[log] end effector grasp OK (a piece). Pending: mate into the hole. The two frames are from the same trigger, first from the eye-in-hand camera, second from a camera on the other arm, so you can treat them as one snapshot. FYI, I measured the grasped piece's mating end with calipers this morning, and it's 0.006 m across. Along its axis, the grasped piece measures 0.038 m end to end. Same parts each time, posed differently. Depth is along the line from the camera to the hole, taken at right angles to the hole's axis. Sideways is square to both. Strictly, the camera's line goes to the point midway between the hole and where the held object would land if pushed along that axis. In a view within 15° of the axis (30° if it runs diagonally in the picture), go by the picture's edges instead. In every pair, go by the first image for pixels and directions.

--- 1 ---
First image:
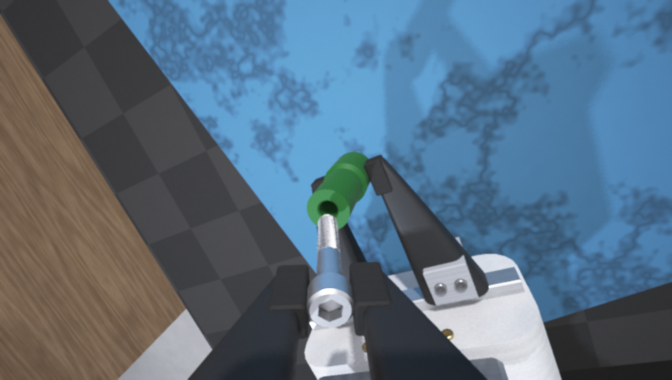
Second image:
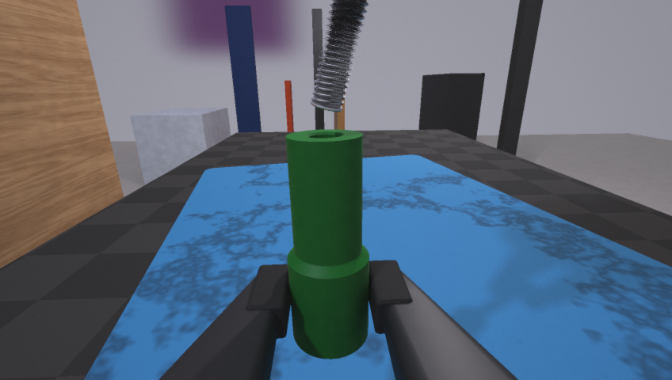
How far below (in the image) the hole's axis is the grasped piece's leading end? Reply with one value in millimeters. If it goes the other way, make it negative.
1.7

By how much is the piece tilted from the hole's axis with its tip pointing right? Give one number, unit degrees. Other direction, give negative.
-16
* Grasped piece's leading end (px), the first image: [327, 222]
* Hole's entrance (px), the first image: [327, 210]

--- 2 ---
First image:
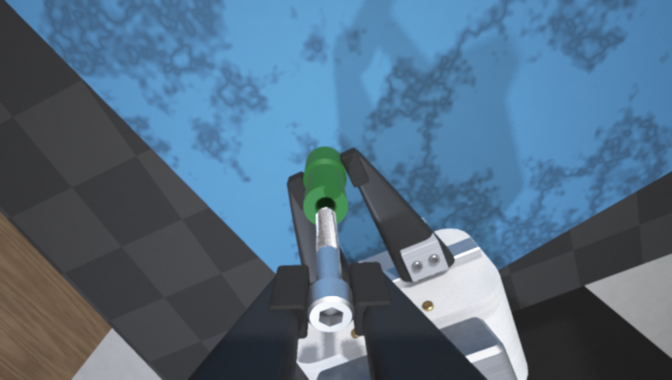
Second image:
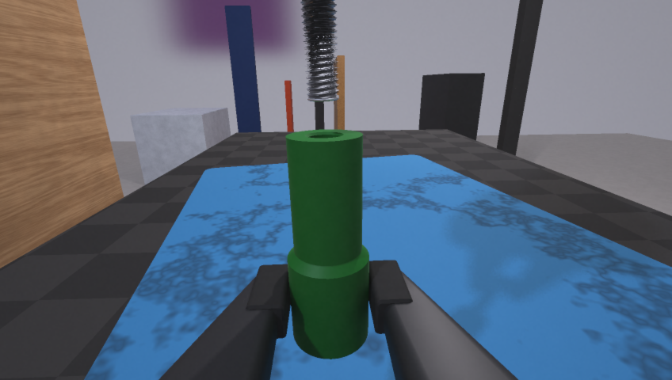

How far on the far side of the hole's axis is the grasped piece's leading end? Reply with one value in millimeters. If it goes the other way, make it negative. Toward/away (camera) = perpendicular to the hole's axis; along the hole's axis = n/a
0.0

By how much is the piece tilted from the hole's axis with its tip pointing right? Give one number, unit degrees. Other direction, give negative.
-1
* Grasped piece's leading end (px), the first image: [325, 215]
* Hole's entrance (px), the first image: [325, 206]

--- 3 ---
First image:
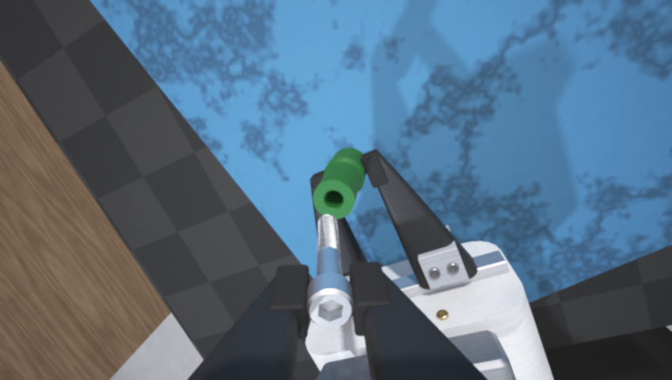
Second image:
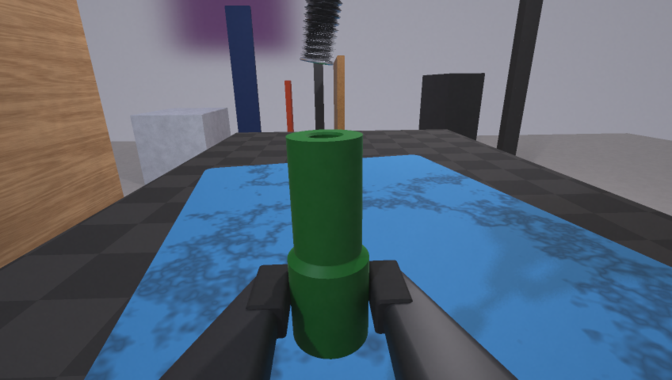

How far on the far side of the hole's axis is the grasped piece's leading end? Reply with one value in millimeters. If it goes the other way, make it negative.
2.4

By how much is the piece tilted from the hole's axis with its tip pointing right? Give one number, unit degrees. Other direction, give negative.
-11
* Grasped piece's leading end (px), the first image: [327, 222]
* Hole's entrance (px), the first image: [333, 199]

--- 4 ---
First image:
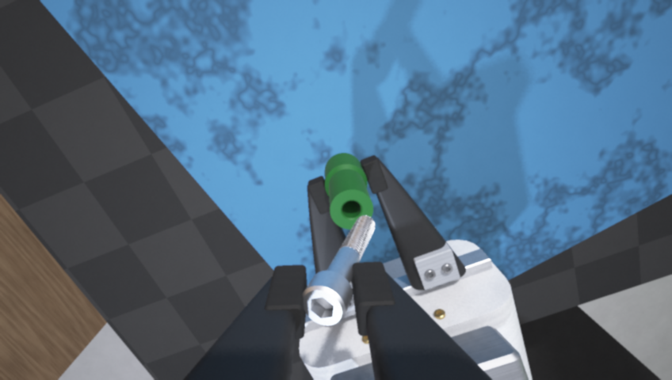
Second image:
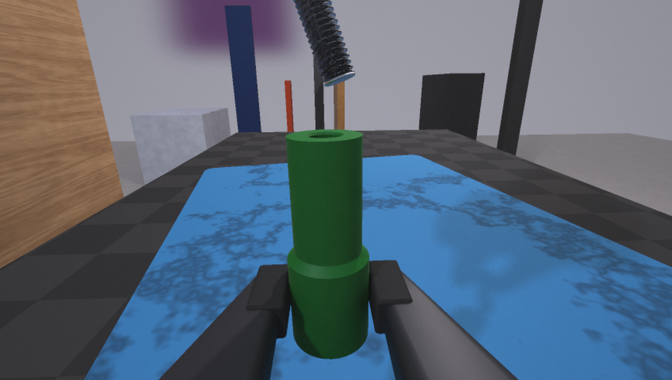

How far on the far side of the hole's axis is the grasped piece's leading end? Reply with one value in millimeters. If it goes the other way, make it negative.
1.3

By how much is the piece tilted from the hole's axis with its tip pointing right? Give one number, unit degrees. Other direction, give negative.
19
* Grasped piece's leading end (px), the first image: [365, 223]
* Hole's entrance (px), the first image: [351, 210]

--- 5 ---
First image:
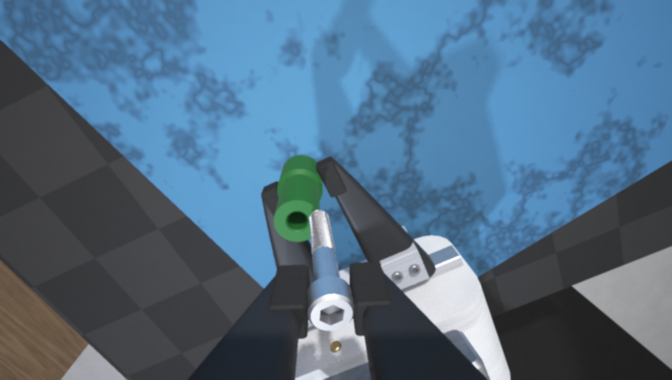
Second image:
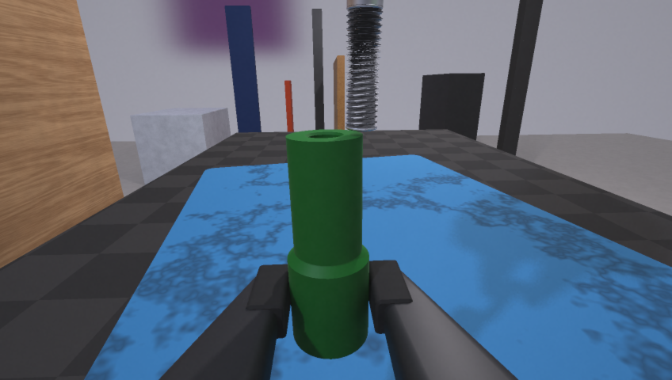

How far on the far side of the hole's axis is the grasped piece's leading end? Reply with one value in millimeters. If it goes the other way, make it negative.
-1.9

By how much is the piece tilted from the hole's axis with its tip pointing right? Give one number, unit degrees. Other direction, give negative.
-2
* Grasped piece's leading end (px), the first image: [319, 217]
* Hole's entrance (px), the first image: [297, 221]
